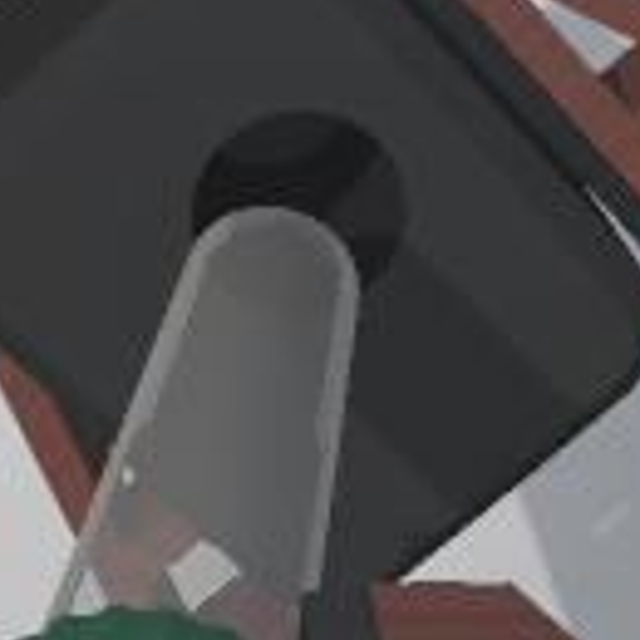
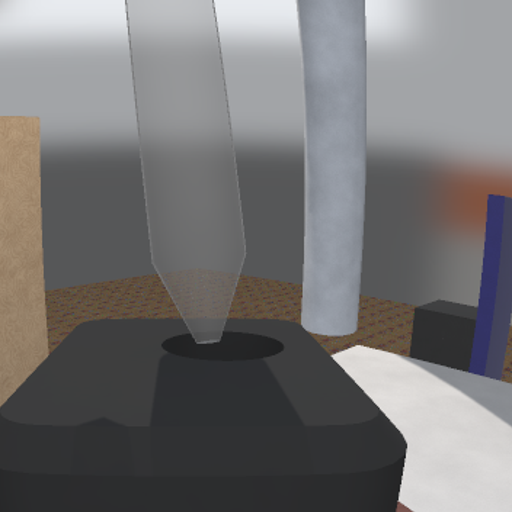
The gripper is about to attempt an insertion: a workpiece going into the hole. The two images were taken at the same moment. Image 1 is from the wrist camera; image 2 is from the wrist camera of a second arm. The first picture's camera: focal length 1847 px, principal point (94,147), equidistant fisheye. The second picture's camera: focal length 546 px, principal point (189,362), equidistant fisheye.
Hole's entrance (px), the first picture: (299,214)
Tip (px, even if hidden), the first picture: (283,237)
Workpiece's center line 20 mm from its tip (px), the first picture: (247,378)
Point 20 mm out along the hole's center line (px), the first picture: (335,358)
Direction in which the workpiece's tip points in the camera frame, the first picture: [0.18, -0.29, 0.94]
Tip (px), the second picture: (208,341)
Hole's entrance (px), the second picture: (223,344)
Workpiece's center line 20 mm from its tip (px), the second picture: (186,146)
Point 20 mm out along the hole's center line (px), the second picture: (224,144)
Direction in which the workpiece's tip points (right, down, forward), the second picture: [0.11, 0.98, 0.15]
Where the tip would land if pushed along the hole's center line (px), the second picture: (208,345)
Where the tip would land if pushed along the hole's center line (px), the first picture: (283,235)

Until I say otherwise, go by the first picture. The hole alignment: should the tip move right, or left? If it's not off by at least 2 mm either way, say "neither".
neither

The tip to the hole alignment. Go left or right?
Right

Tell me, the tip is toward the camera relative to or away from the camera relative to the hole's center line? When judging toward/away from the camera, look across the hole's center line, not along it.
Away

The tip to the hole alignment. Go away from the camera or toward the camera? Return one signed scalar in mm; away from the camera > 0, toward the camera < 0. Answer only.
-1.0

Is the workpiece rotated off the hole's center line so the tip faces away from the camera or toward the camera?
Away

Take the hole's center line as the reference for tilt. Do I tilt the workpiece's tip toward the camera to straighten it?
Yes.
